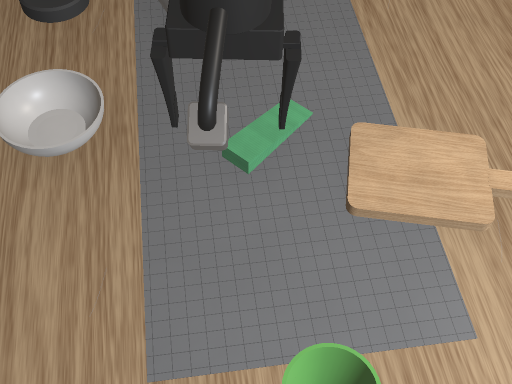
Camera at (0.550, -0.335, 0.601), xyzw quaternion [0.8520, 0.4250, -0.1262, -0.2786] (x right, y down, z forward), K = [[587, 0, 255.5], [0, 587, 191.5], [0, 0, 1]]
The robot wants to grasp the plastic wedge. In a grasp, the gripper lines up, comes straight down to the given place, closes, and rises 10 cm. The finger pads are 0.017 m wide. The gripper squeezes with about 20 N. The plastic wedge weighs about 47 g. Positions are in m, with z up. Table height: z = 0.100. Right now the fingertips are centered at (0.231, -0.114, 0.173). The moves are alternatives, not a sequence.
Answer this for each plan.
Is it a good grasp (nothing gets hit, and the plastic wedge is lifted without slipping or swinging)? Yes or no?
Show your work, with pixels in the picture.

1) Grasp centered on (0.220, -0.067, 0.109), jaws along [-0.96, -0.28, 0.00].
Open fingertips: (222, 117) and (294, 159)
Their height above the table: 0.009 m
Way in: clear.
The fingers overlap it by 0.007 m from their tips.
Width at the pads: 0.038 m
Once gripped, the pads press on it head-on.
Weight: about 47 g
Center of mass: (260, 137), 0.004 m horizontally from the middle of where it's gripped
The pads can hold that.
Answer: Yes

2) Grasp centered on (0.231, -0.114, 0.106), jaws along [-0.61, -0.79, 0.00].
Open fingertips: (183, 164) and (275, 166)
Their height above the table: 0.006 m
Way in: clear.
The fingers overlap it by 0.014 m from their tips.
They only catch its edge, so the first finger pushes it aside.
Answer: No

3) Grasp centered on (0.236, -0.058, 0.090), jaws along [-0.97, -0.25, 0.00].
Open fingertips: (238, 133) and (307, 175)
Their height above the table: -0.010 m
Way in: a finger hits the table at (233, 131).
Answer: No

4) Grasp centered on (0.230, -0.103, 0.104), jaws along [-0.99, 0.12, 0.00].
Open fingertips: (215, 131) and (260, 193)
Their height above the table: 0.004 m
Way in: clear.
The fingers overlap it by 0.016 m from their tips.
Width at the pads: 0.041 m
Once gripped, the pads press on it about 10° from head-on.
Weight: about 47 g
Center of mass: (260, 137), 0.039 m horizontally from the middle of where it's gripped
The pads can hold that.
Answer: Yes

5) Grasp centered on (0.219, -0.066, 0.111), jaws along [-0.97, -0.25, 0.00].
Open fingertips: (223, 115) and (293, 158)
Their height above the table: 0.011 m
Way in: clear.
The fingers overlap it by 0.005 m from their tips.
Width at the pads: 0.037 m
Once gripped, the pads press on it head-on.
Weight: about 47 g
Center of mass: (260, 137), 0.003 m horizontally from the middle of where it's gripped
The pads can hold that.
Answer: Yes
